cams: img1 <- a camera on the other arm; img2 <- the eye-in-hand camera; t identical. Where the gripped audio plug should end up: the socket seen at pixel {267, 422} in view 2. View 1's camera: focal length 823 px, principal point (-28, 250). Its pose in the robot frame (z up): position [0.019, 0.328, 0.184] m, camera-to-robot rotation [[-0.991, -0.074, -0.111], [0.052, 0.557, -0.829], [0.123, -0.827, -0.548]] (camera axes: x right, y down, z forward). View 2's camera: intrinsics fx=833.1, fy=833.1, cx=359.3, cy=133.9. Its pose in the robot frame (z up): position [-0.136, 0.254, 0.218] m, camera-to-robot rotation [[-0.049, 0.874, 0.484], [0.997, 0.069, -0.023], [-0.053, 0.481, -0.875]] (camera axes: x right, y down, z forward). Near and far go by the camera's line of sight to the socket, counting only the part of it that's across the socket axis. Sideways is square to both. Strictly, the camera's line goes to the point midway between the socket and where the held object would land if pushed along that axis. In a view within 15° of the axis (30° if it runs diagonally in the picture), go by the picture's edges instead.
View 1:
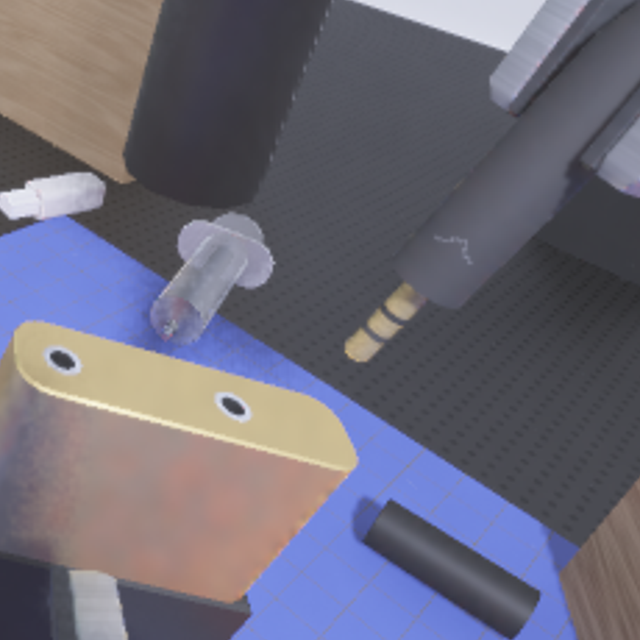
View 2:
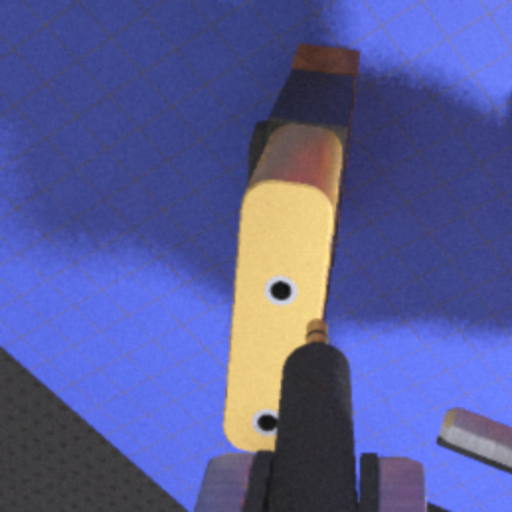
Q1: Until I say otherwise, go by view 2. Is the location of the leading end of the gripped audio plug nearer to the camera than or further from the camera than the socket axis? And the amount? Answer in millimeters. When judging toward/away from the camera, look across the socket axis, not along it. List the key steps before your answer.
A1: View 2: tip at (317, 327), socket at (267, 422)
View 1: tip at (353, 354), socket at (62, 360)
Let g be the gap along the axis, d the offset away from view 2's camera, and s the offset to the right in view 2
s ≈ 5.4 mm
In view 2 it looks -15.3 mm out along the axis: 0.6 g + 0.8 d - 0.02 s = -15.3
In view 1 it looks 19.3 mm out along the axis: 0.81 g - 0.18 d - 0.56 s = 19.3
Solving: g = 20.0 mm, d = -34.0 mm
Answer: 34.0 mm nearer
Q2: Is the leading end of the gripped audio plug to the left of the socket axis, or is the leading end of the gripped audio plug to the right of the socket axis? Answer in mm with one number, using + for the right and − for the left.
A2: +5.4
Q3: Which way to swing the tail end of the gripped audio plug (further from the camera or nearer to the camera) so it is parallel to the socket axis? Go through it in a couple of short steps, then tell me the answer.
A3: If it were straight, the gripped audio plug would be seen about 30° from end-on
It's seen about 27° from end-on
Its tail end leans 30 - 27 = 3° nearer to the camera, so its tip points further from the camera
Answer: Further
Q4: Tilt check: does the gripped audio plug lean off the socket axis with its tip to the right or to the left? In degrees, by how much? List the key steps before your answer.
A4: Tip at (317, 327)
30 mm back along its center line: (314, 441)
If it were straight, that would be at (298, 452)
The difference has a component of 14.1 px to the right
At about 8.15 px/mm, that's 14.1 / 8.15 = 1.7 mm
Its tail end leans asin(1.7 / 30) = 3° that way, so its tip points to the left
Answer: 3° left
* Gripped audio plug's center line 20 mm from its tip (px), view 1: (460, 245)
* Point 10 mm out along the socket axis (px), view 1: (89, 309)
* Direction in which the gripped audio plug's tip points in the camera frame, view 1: [-0.38, 0.73, 0.56]
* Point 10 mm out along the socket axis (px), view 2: (259, 457)
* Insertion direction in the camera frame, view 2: [0.03, -0.29, 0.96]
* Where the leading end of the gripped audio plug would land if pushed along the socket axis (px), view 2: (326, 270)
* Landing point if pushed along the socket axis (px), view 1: (277, 452)
